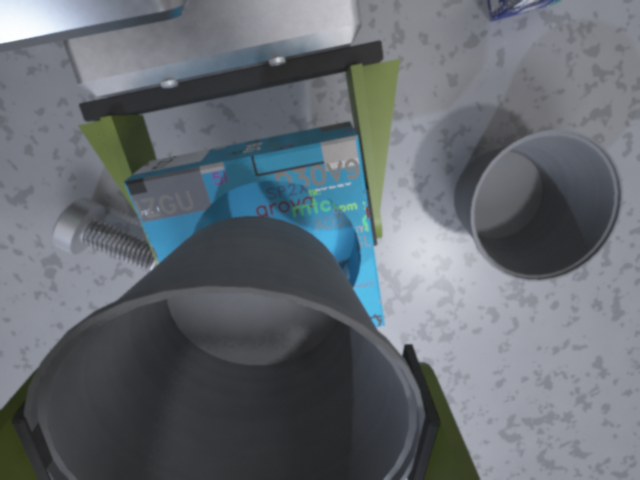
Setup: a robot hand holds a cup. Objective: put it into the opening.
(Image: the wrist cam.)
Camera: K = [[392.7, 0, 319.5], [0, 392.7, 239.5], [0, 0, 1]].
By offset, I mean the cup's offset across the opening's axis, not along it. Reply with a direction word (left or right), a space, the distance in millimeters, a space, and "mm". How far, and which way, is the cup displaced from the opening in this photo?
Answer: left 4.5 mm
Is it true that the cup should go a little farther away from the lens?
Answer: No
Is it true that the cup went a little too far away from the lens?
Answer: Yes
